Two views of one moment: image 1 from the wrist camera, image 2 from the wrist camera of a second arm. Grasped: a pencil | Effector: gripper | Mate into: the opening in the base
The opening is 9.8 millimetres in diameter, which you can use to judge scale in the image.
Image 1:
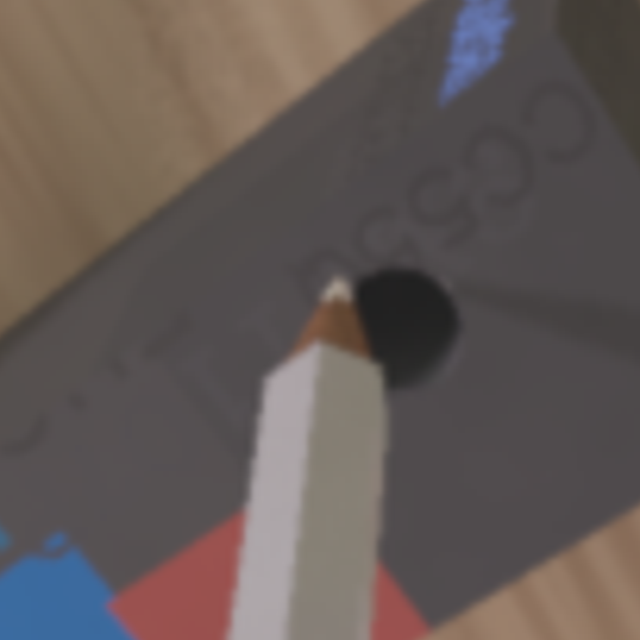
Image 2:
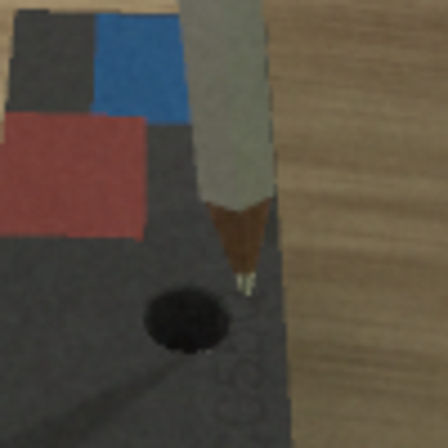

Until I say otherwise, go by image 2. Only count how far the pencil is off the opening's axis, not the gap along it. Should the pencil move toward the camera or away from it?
toward
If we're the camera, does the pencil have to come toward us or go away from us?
toward us
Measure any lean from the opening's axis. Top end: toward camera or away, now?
away
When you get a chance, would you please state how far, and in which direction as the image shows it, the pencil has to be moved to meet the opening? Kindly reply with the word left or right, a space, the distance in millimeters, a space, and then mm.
left 6 mm
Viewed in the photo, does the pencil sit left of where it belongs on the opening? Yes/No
No
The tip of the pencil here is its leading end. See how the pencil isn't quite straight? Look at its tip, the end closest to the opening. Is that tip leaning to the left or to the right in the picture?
Right
